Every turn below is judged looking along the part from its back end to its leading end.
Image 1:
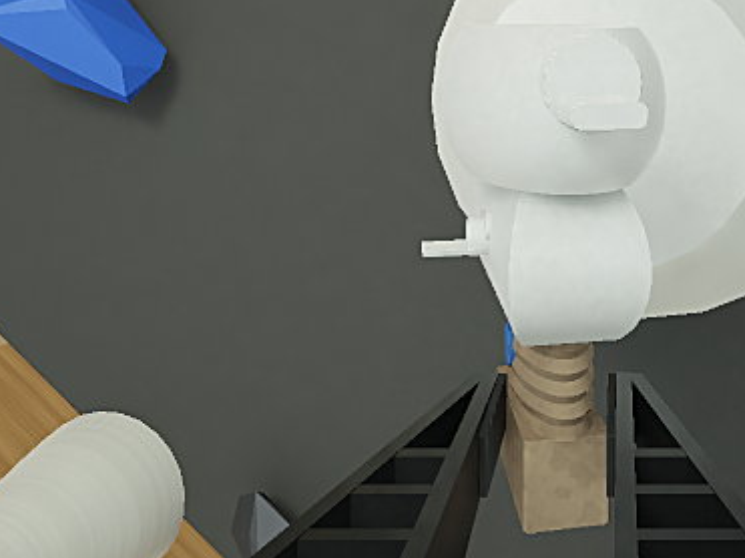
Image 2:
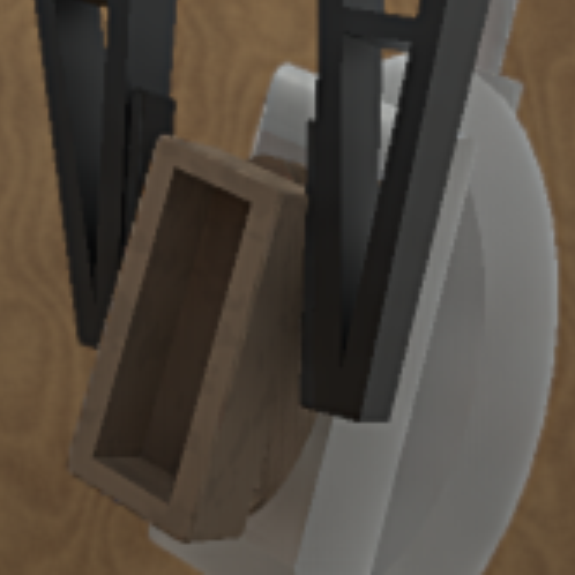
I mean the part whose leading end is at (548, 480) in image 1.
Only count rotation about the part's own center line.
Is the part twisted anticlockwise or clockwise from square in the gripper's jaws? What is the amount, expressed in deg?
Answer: Anticlockwise, 13°

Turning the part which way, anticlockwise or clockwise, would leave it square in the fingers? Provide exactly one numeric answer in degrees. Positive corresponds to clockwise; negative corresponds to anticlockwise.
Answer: +13
